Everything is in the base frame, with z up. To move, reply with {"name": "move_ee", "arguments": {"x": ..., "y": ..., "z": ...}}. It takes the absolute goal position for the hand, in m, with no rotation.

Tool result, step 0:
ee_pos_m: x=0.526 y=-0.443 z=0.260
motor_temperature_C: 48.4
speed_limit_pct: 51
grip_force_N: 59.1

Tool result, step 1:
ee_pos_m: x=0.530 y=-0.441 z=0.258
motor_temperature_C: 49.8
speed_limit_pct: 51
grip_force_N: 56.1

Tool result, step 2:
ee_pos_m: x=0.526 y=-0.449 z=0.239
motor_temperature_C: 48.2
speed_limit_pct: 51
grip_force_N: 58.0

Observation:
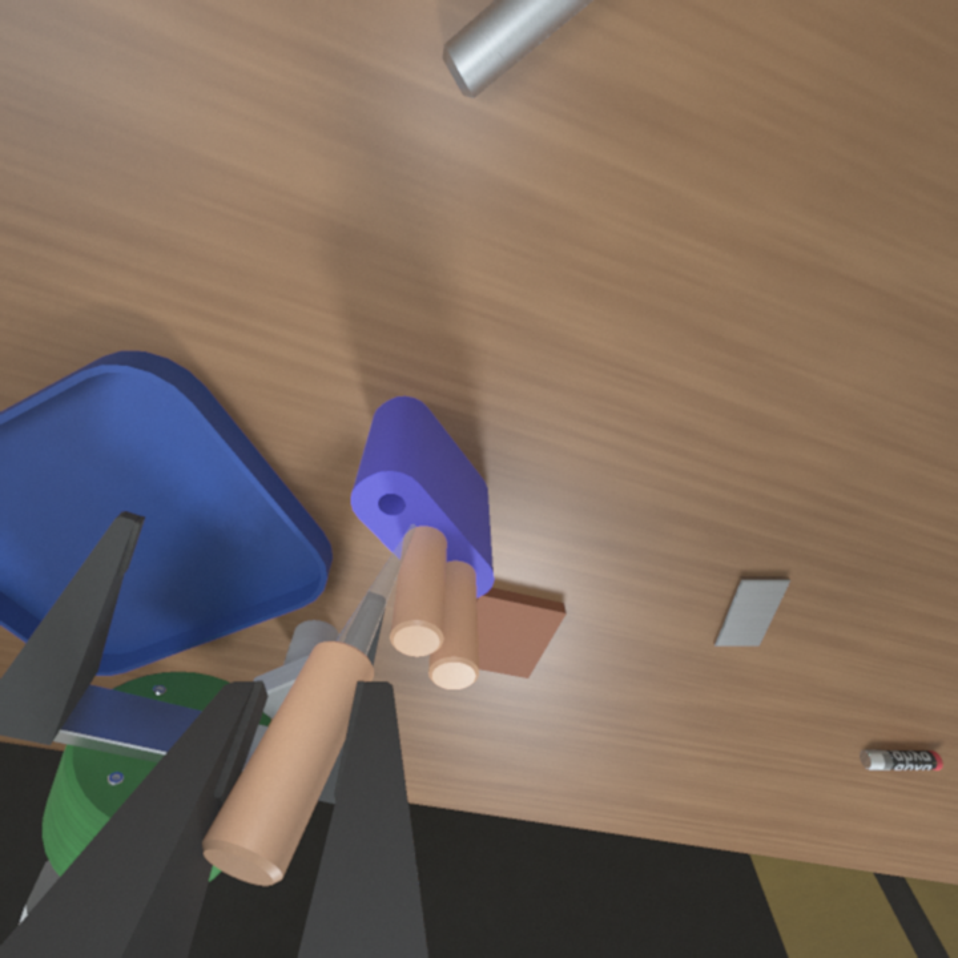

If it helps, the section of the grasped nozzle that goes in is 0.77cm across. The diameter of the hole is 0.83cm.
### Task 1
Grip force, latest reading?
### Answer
58.0 N
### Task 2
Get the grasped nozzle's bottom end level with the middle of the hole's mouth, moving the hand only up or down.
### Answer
{"name": "move_ee", "arguments": {"x": 0.526, "y": -0.449, "z": 0.223}}
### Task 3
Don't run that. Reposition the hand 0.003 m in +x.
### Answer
{"name": "move_ee", "arguments": {"x": 0.529, "y": -0.449, "z": 0.239}}
